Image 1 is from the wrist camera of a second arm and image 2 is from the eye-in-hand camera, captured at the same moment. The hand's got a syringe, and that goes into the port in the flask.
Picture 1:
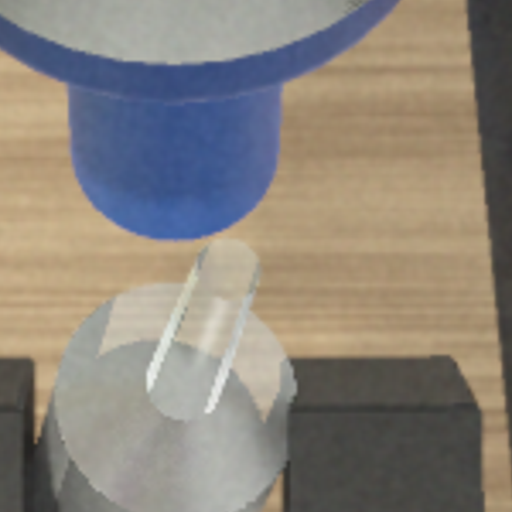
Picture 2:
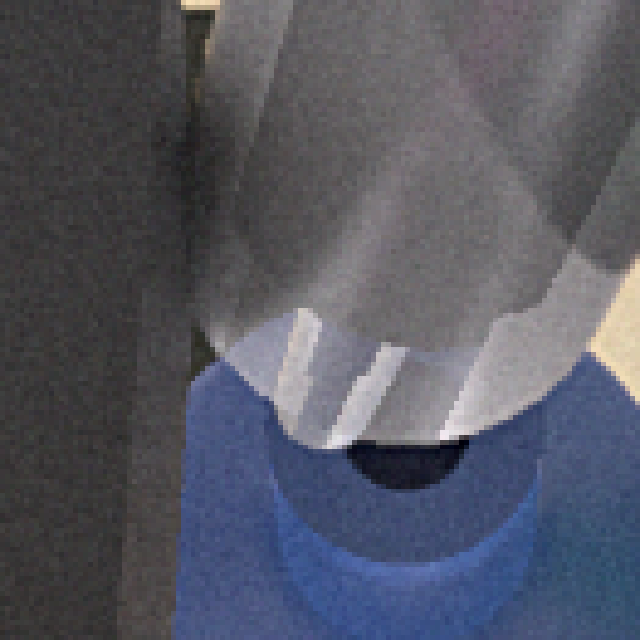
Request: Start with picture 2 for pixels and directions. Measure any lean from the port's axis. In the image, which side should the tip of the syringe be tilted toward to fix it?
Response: Right
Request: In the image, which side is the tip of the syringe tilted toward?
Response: Left
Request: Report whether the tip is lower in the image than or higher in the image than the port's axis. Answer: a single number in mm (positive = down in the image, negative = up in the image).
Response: 1.7
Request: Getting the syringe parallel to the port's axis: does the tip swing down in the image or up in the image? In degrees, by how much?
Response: up, 3.6 degrees
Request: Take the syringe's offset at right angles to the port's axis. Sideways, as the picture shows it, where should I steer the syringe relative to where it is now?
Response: Further right
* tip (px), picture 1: (228, 268)
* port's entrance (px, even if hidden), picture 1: (174, 145)
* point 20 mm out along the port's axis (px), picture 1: (175, 303)
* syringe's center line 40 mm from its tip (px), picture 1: (141, 494)
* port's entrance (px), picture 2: (405, 424)
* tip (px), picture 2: (324, 401)
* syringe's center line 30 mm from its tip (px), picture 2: (429, 141)
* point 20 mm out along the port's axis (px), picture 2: (402, 307)
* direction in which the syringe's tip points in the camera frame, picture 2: [-0.12, 0.40, 0.91]
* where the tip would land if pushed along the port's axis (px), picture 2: (330, 465)
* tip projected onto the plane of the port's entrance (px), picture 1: (230, 172)
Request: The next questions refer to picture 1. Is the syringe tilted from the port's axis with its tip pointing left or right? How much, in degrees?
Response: right, 7.7 degrees
